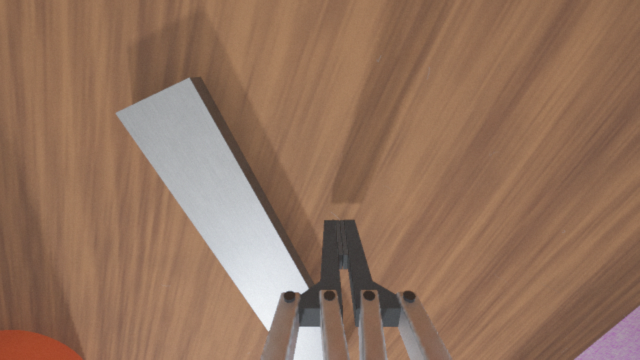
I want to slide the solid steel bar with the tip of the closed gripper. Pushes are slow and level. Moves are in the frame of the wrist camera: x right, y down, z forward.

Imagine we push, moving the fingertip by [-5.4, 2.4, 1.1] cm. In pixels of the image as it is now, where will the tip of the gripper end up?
[252, 261]

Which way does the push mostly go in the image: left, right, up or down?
left

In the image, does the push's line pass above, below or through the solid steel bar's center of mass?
Through it

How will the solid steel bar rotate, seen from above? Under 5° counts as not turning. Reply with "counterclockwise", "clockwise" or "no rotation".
no rotation
